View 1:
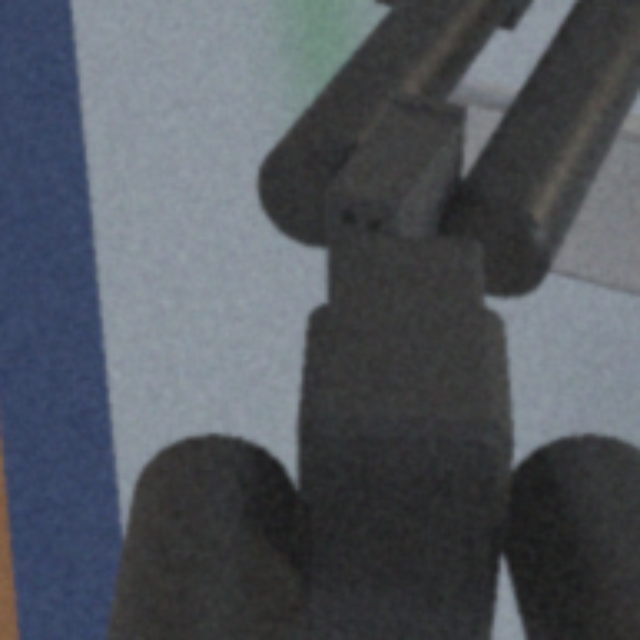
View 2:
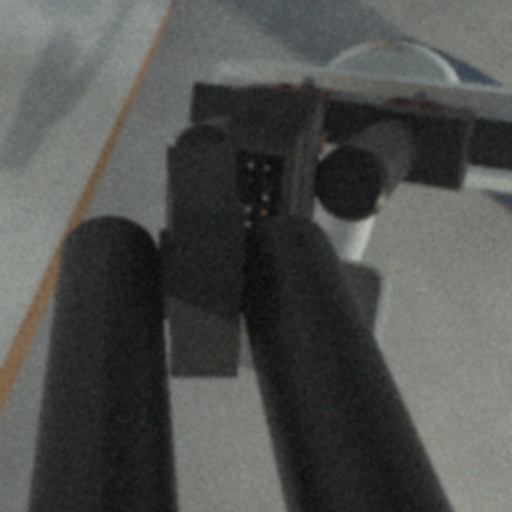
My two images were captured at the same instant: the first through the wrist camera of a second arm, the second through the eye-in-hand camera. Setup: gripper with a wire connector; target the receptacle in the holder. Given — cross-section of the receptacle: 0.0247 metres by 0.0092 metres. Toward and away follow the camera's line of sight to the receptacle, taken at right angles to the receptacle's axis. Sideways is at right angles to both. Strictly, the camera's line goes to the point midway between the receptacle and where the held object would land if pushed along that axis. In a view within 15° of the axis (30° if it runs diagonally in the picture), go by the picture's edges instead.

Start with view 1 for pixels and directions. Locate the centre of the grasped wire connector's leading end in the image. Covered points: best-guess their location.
(360, 286)

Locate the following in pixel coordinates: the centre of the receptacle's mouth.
(401, 359)

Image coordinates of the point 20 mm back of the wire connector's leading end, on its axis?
(424, 190)

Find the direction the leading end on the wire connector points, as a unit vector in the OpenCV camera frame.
[-0.43, 0.56, -0.71]

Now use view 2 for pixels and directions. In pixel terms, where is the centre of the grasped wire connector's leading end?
(193, 216)

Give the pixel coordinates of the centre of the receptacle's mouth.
(254, 214)

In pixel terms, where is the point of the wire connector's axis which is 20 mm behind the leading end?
(206, 294)

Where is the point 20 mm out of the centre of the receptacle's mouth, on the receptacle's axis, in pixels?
(226, 273)

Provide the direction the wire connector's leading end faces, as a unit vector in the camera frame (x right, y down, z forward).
[0.02, -0.37, 0.93]

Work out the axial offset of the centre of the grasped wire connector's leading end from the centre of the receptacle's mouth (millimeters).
25 mm

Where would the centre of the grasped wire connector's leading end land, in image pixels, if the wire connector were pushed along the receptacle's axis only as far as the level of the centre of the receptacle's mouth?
(233, 151)

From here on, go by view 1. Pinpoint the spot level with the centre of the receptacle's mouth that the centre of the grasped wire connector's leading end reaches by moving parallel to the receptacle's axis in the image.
(352, 449)

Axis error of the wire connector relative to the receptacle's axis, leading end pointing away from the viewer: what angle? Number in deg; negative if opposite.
0

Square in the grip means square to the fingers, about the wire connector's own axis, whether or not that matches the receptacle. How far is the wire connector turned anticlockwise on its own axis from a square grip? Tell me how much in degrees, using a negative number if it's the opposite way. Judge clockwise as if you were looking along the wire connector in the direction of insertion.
0

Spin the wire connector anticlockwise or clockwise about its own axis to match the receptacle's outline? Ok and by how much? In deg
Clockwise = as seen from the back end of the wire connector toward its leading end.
0°

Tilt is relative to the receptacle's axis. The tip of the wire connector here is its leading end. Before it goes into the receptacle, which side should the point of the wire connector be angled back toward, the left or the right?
It should be angled back toward the right.

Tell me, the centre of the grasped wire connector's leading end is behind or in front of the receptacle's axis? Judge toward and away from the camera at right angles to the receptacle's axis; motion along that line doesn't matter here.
behind

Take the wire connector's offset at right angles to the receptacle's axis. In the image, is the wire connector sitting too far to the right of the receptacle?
No

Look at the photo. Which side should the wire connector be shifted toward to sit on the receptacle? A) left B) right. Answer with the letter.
B

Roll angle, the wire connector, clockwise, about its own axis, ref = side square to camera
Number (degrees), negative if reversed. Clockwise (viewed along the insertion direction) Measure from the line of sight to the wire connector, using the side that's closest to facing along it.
25

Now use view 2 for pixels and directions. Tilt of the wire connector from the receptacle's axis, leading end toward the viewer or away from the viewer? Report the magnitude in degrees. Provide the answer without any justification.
away, 8°

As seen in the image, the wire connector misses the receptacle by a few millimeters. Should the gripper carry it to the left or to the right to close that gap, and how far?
To the right, 9 mm

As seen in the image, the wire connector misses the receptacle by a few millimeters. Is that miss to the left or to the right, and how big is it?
To the left, 9 mm
